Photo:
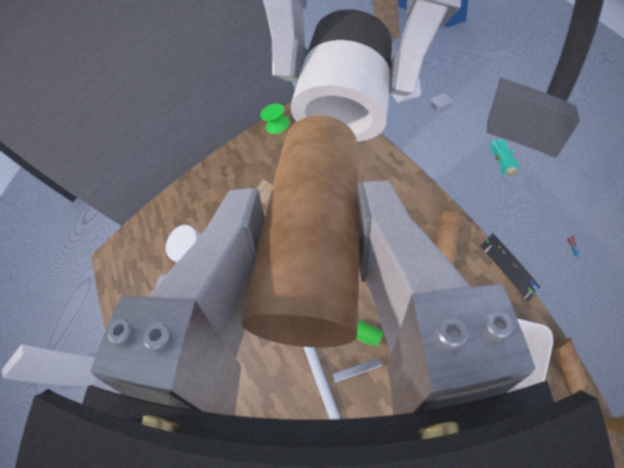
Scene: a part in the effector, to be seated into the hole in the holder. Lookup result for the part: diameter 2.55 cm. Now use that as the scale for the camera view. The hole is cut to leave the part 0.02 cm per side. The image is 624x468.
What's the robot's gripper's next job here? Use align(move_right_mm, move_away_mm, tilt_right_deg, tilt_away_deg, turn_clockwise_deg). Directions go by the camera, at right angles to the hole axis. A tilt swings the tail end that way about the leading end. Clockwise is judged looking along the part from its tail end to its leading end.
align(4.0, 2.9, -4, 24, 0)
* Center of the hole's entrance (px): [338, 117]
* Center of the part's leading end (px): [321, 145]
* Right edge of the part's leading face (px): [356, 151]
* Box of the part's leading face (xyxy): [285, 115, 357, 172]
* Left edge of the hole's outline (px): [304, 110]
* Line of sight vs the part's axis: 37°
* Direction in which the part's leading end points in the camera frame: [0.09, -0.81, 0.58]
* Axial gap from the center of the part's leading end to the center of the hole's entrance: 16 mm
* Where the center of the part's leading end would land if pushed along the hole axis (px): [328, 110]
